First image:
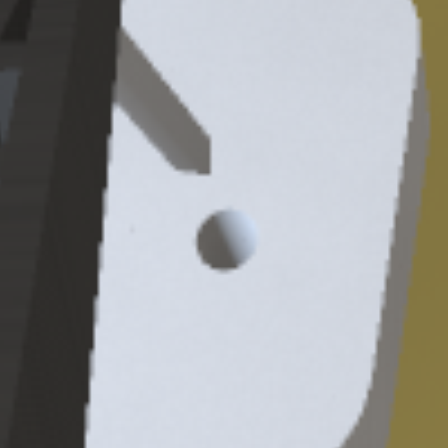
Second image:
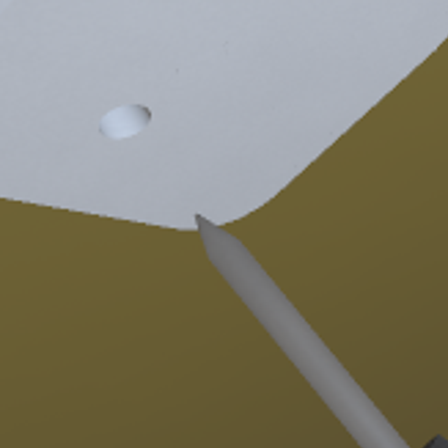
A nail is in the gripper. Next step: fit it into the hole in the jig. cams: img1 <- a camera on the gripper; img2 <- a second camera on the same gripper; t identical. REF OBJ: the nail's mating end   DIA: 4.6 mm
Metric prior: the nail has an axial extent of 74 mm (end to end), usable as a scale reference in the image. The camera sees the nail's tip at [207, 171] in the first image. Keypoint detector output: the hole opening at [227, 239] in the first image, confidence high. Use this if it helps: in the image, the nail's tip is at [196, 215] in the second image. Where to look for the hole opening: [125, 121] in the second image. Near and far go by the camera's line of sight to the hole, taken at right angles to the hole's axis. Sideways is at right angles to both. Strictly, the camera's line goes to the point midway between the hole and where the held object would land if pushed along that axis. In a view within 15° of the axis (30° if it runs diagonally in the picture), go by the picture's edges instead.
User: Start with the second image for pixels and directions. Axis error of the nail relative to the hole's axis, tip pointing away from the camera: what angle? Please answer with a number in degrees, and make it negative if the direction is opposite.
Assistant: +5
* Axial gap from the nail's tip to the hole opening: 16 mm
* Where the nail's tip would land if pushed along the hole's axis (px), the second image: [138, 124]
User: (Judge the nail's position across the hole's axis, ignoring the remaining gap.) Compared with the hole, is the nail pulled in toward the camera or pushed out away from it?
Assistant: Pushed out
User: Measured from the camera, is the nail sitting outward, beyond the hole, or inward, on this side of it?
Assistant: Outward
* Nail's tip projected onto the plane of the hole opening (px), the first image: [229, 221]
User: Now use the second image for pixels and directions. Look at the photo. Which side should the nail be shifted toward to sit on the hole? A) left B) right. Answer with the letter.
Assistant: A
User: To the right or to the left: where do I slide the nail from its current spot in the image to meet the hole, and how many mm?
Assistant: To the left, 1 mm
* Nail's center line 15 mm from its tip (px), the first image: [164, 120]
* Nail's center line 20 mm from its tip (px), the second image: [281, 320]
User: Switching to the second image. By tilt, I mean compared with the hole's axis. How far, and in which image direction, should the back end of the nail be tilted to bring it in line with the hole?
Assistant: 5° to the left
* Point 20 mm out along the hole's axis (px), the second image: [198, 236]
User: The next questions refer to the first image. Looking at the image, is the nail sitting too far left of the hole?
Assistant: No
